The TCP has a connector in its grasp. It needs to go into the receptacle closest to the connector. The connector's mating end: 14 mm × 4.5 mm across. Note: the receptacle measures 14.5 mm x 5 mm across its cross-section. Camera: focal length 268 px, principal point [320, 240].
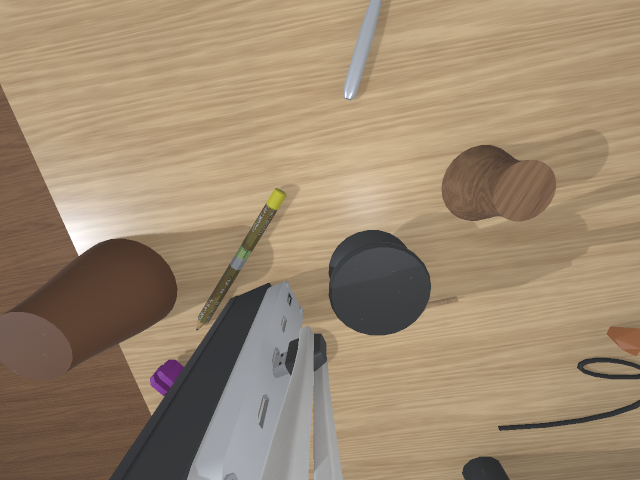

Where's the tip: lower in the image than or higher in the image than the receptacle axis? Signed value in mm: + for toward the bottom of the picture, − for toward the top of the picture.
+4
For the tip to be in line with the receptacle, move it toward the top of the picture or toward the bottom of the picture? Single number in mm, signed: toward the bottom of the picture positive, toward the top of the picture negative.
-4
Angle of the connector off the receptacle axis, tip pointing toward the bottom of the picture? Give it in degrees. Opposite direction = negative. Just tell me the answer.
0
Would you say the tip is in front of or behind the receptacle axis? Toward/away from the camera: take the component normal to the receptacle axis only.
In front
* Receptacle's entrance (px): [275, 357]
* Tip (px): [275, 365]
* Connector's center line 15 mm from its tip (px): [301, 355]
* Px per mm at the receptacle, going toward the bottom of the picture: 2.0
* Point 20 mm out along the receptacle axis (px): [309, 344]
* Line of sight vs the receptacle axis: 66°
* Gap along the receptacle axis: 0 mm
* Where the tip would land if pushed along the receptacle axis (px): [275, 365]
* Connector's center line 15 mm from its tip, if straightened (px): [301, 355]
